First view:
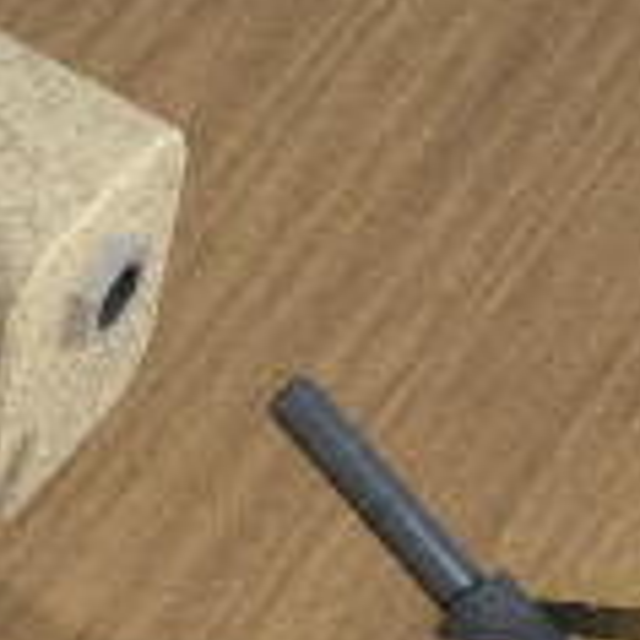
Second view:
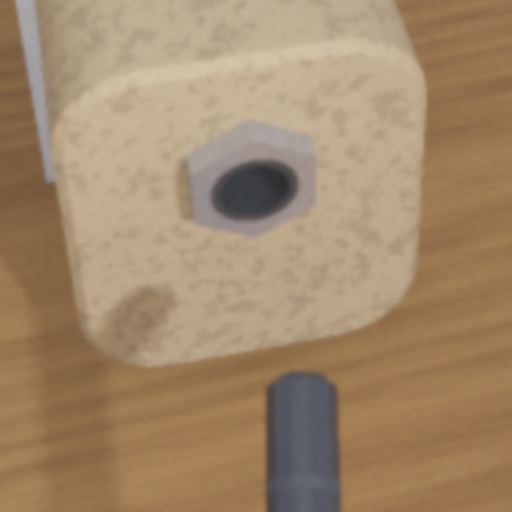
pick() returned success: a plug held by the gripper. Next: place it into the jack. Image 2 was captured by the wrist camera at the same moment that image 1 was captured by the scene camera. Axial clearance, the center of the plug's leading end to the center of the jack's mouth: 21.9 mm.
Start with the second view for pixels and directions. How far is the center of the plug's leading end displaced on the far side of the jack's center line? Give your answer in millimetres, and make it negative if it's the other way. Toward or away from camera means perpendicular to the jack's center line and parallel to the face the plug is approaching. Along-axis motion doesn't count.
0
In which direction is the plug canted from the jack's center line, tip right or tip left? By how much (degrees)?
13° right
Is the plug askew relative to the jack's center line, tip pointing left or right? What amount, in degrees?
13° right
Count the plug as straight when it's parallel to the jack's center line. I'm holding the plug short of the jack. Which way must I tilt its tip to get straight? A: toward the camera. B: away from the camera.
B
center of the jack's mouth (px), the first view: (119, 295)
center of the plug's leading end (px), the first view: (284, 389)
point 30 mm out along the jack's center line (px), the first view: (347, 425)
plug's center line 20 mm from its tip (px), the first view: (406, 528)
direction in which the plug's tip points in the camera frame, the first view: [-0.62, -0.71, 0.34]
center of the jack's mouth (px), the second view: (255, 190)
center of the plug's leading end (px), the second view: (301, 378)
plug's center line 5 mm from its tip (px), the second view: (302, 436)
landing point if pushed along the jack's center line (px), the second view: (254, 190)
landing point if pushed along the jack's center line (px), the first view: (118, 295)
